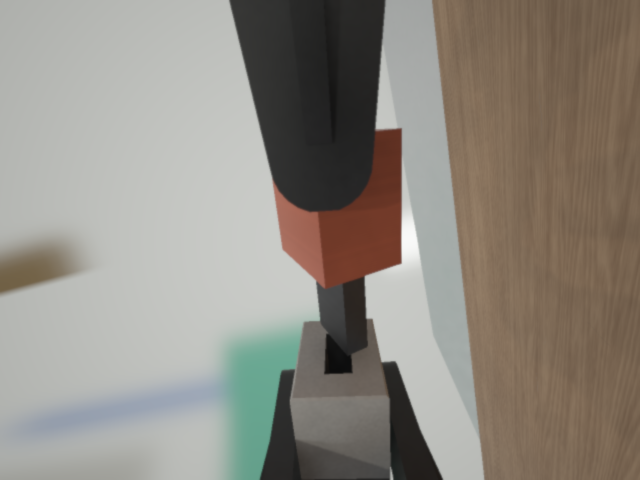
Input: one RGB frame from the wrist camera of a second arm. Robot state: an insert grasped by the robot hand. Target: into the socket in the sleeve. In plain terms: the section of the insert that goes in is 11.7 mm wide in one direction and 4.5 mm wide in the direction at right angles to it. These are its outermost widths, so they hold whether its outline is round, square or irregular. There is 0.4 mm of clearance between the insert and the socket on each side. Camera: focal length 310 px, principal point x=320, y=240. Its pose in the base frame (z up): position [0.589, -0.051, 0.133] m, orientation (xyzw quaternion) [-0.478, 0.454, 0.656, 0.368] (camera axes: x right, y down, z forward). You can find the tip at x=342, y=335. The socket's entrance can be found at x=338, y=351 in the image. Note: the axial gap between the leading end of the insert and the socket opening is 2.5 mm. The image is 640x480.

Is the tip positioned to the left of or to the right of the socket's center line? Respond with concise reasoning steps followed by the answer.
Tip at x=342, y=335, socket at x=338, y=351
Gap along the axis ≈ 2.5 mm
Pushed straight in, it lands at x=343, y=345
Its miss has a component of 5.9 px right
Scale that way ≈ 4.83 px/mm
Offset = 5.9 / 4.83 = 1.2 mm
Answer: right

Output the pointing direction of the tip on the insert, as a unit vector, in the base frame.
[-0.98, 0.04, 0.19]

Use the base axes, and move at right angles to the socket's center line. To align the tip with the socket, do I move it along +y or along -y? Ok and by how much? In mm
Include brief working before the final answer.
Move right ≈ -1.2 mm, along [-0.19, 0.03, -0.98]
Move to the far side ≈ -1.8 mm, along [0.01, 1.00, 0.03]
y: -1.2 × 0.03 + -1.8 × 1.0 = -1.8 mm
Answer: -y, 1.8 mm

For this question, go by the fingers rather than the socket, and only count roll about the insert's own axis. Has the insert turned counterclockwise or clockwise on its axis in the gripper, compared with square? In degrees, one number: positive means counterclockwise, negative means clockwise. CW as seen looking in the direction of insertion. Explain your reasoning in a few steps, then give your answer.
Across its tip, its midline runs from x=333, y=339 to x=351, y=332
Square in the fingers, that would run from x=332, y=336 to x=353, y=335
So it's rolled about 28° counterclockwise
Answer: 28

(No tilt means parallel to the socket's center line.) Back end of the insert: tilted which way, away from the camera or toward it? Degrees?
Toward the camera, 2°

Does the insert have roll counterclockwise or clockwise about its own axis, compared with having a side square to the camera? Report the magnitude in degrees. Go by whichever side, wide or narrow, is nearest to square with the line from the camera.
counterclockwise, 27°

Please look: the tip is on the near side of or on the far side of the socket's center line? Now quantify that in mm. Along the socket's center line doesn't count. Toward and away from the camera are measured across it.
far side, 1.8 mm

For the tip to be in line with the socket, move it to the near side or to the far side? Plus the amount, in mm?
near side, 1.8 mm

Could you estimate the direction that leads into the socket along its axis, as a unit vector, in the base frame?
[-0.98, 0.00, 0.19]

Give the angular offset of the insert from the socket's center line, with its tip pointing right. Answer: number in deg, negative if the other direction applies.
0

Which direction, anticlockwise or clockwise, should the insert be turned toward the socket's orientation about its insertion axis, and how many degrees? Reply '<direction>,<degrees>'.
clockwise,28

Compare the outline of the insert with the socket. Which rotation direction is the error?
Counterclockwise
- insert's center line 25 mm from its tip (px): x=333, y=221
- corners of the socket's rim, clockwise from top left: x=325, y=333, x=349, y=332, x=352, y=373, x=324, y=374
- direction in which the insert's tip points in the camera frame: [0.09, 0.93, 0.35]
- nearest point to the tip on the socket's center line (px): x=337, y=341
